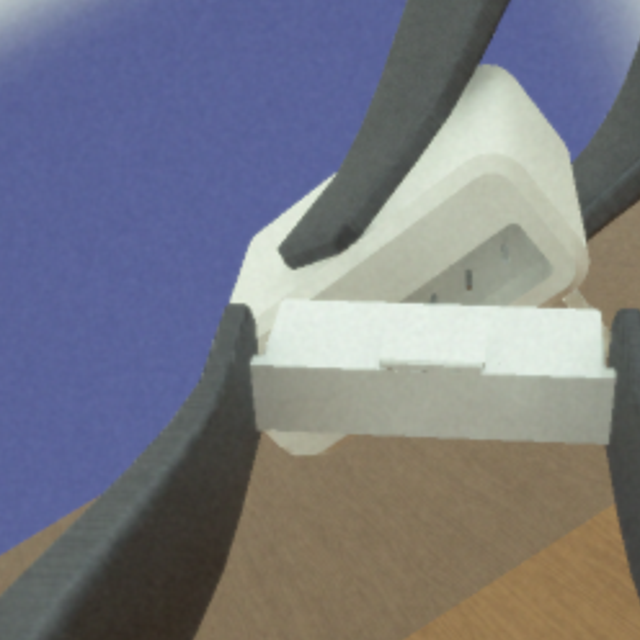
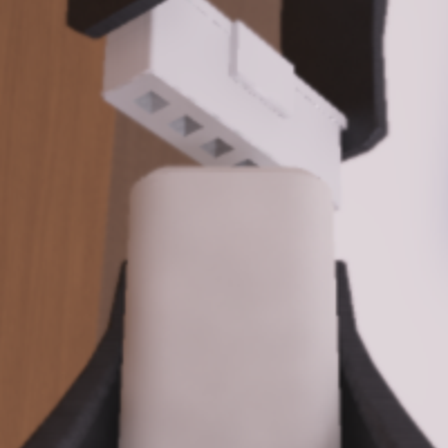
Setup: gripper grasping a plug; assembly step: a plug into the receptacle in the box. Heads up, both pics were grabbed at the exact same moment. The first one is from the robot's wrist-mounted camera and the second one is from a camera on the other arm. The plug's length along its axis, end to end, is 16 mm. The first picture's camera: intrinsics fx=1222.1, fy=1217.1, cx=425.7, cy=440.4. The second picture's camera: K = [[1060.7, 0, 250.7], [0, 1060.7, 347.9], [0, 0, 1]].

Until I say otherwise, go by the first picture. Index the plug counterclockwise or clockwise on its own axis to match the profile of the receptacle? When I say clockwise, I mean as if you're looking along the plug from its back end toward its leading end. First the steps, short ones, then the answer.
Across its leading end, its midline runs from (283, 327) to (598, 339)
Matched to the receptacle, that would run from (322, 410) to (570, 247)
So it's rolled about 39° clockwise
Final answer: counterclockwise
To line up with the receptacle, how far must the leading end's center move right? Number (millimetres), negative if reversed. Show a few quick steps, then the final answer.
Leading end at (439, 333), receptacle at (415, 330)
Gap along the axis ≈ 10.8 mm
Pushed straight in, it lands at (441, 293)
Its miss has a component of 23.7 px right
Scale that way ≈ 7.58 px/mm
Offset = 23.7 / 7.58 = 3.1 mm
Final answer: -3.1
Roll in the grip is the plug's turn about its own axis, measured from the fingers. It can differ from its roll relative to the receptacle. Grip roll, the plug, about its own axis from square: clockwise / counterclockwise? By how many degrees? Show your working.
Across its leading end, its midline runs from (283, 327) to (598, 339)
Square in the fingers, that would run from (283, 327) to (598, 339)
So it's rolled about 0°
Final answer: 0°
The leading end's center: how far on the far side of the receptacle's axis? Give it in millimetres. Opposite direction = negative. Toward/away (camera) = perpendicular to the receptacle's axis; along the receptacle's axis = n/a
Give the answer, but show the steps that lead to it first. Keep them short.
The first picture: leading end at (439, 333), receptacle at (415, 330)
The second picture: leading end at (231, 158), receptacle at (215, 254)
Let g be the gap along the axis, d the offset away from the first picture's camera, and s the offset to the right in the first picture
s ≈ 3.1 mm
In the first picture it looks 0.2 mm out along the axis: 0.48 g + 0.87 d - 0.02 s = 0.2
In the second picture it looks 12.4 mm out along the axis: 0.9 g - 0.3 d + 0.31 s = 12.4
Solving: g = 10.8 mm, d = -5.7 mm
Final answer: -5.7
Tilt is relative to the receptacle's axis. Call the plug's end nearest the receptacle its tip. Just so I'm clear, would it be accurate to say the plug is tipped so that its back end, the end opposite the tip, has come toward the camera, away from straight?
No
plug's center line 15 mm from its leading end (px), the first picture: (431, 400)
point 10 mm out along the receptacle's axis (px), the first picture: (412, 368)
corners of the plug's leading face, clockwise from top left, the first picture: (280, 297), (601, 308), (596, 368), (285, 356)
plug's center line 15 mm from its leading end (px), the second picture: (233, 64)
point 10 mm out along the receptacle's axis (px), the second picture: (216, 187)
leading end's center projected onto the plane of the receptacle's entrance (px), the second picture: (231, 233)
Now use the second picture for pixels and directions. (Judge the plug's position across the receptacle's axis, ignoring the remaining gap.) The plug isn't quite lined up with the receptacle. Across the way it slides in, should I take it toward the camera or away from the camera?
away
